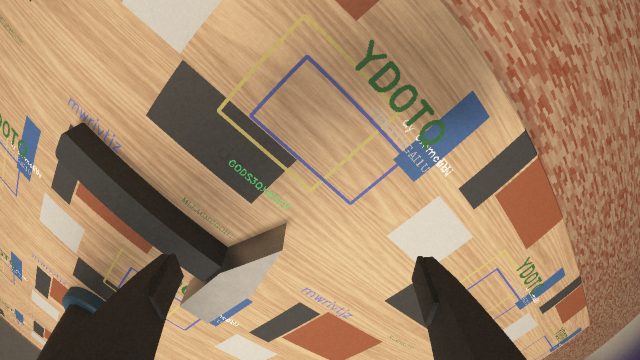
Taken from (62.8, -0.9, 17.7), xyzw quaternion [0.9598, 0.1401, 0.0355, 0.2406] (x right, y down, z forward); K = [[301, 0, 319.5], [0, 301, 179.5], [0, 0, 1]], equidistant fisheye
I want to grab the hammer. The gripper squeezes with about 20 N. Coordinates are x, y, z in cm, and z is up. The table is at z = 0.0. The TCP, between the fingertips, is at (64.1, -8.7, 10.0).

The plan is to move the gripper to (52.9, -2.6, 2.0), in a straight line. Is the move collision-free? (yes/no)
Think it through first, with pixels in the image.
Path of the gripper's tip: (293, 270) to (140, 28)
Height above the table: 10.0 cm to 2.0 cm
Nothing is in the way.
Answer: yes

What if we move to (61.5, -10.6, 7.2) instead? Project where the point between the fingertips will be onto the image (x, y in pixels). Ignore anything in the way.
(232, 242)

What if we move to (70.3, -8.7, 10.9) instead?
(443, 312)
